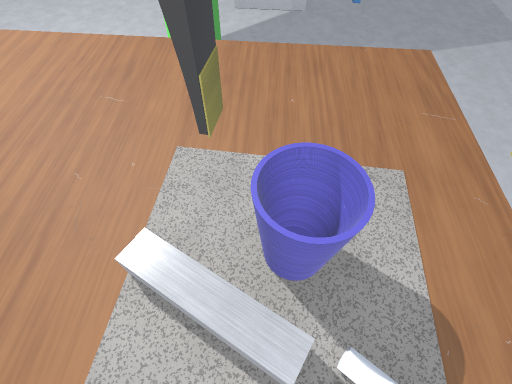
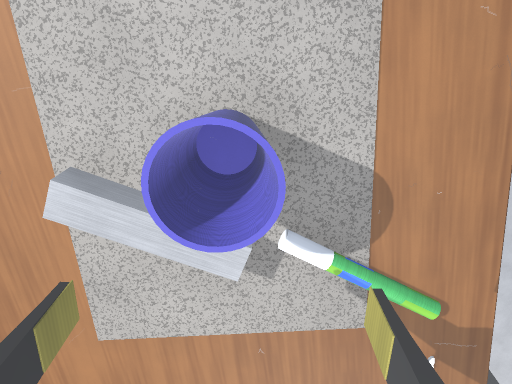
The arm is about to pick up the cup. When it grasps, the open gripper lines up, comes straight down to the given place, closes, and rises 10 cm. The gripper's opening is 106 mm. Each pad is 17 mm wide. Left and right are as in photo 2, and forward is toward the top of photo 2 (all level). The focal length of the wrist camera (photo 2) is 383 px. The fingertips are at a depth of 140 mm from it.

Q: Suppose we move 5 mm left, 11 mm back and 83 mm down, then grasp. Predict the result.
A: It slips out as the fingers close.

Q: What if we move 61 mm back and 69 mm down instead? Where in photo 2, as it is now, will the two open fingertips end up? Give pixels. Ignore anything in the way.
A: (145, 312) and (324, 316)

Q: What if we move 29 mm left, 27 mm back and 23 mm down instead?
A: (44, 317) and (281, 322)

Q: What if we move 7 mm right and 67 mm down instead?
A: (145, 221) and (345, 225)

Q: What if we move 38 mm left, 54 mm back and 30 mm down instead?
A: (44, 353) and (260, 357)

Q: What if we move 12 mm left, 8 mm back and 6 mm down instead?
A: (55, 306) and (328, 312)

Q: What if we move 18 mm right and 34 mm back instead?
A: (135, 371) and (402, 377)

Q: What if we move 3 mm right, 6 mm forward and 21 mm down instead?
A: (102, 255) and (360, 261)
